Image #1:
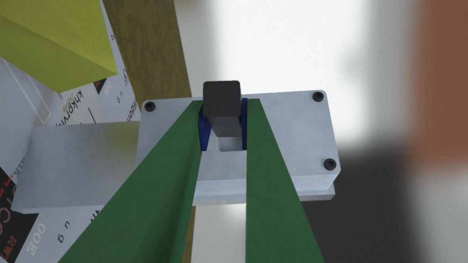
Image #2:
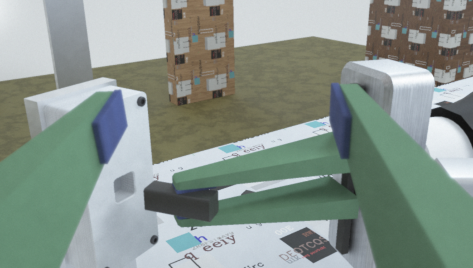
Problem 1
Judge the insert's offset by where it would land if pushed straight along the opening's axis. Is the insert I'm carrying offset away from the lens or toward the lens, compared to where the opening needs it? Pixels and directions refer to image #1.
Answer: It's offset toward the lens.
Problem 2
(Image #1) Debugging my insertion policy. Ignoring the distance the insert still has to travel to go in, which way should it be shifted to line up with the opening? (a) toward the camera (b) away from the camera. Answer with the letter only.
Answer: b
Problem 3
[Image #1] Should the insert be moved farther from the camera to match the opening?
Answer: Yes
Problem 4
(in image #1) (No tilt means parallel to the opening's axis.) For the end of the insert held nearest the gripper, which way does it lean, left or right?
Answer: left
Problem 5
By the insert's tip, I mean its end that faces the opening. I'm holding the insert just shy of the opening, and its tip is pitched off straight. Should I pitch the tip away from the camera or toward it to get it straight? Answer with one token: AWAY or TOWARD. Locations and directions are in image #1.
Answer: TOWARD
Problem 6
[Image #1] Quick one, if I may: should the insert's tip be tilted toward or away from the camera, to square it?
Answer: Toward
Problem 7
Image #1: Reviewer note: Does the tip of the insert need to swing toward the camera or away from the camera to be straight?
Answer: The tip needs to swing 15° toward the camera.
